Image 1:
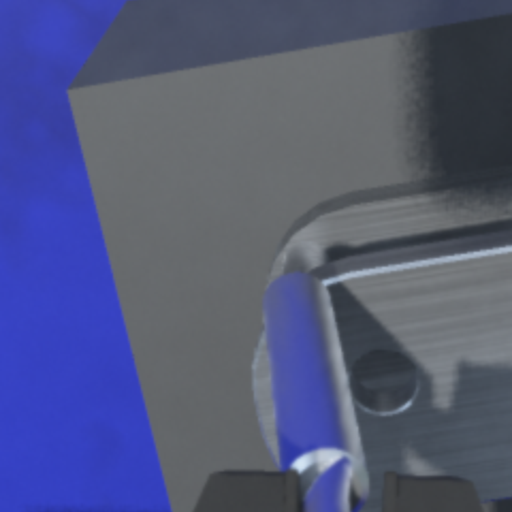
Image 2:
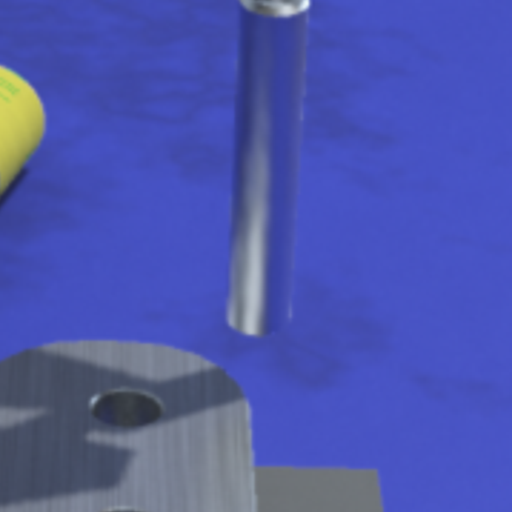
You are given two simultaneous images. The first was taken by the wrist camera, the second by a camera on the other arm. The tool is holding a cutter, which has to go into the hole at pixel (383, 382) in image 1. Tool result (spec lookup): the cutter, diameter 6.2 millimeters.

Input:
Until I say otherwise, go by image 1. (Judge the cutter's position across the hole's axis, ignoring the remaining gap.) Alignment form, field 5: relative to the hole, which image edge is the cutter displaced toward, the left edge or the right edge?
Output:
Left edge
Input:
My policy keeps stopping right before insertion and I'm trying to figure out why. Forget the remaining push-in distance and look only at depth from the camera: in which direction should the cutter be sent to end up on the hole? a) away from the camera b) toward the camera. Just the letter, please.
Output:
a
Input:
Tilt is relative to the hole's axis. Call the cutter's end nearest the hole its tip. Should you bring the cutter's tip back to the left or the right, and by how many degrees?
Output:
The right, 6°
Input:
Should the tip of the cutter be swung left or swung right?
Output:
It should be swung right.
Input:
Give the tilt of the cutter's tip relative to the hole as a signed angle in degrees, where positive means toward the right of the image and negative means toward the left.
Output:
-6°
